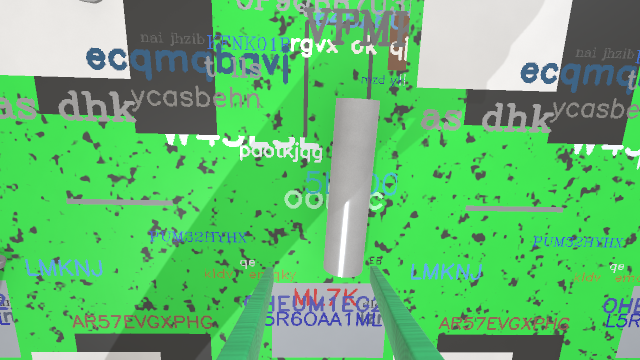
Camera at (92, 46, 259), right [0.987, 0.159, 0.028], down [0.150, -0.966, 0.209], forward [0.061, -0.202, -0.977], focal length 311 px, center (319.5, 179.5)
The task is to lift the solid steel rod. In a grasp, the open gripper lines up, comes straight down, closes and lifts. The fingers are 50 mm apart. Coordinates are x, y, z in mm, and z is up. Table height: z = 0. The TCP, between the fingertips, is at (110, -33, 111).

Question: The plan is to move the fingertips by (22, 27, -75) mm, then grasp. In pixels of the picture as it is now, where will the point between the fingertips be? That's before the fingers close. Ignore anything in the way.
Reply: (353, 193)

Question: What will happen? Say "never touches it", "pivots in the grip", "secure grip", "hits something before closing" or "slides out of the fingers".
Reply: never touches it
